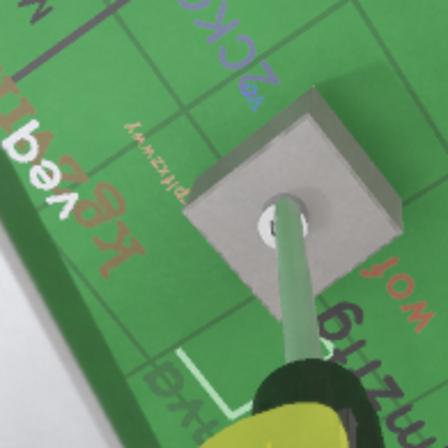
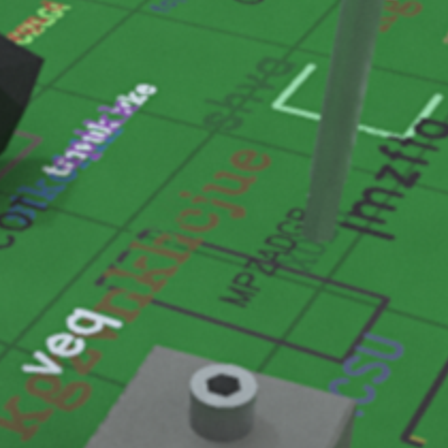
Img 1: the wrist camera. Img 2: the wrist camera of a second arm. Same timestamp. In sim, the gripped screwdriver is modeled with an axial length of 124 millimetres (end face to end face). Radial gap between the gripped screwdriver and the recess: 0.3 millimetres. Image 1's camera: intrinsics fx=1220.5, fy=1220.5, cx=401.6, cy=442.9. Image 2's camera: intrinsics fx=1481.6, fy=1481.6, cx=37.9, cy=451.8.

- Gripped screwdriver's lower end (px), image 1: [286, 210]
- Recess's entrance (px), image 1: [282, 227]
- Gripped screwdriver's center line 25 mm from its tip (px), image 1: [292, 258]
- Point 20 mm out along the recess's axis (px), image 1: [275, 261]
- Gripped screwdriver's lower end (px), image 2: [316, 233]
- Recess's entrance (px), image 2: [223, 385]
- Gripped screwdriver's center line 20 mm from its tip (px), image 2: [340, 115]
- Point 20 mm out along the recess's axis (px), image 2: [230, 277]
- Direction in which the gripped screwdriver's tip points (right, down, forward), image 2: [-0.01, 0.67, 0.74]
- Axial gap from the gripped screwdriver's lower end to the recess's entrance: 25.3 mm
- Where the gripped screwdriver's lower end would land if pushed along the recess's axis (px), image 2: [301, 371]
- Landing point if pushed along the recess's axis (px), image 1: [294, 170]
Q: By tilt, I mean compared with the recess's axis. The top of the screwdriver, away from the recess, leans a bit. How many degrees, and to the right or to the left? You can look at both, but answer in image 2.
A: 4° to the right
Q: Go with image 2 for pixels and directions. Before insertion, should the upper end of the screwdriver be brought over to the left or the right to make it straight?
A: left
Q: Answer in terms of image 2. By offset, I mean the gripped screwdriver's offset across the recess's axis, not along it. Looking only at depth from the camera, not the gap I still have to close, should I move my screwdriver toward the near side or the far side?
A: Toward the near side.
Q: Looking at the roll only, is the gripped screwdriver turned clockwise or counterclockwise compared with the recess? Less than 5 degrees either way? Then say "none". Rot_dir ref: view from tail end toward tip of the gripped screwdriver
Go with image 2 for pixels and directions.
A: Clockwise
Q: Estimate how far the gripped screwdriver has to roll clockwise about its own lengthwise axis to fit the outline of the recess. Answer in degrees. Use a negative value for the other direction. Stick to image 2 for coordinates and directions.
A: -17
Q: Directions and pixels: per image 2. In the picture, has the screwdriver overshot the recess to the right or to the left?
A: It has overshot to the right.
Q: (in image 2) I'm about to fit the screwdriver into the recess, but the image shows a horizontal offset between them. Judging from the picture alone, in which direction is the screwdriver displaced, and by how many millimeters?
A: Right, 11.5 mm.
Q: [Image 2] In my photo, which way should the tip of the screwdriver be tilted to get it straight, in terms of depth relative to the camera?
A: Toward the camera
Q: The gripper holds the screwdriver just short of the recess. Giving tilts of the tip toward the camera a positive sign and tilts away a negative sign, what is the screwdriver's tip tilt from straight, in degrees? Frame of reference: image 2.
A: -5°
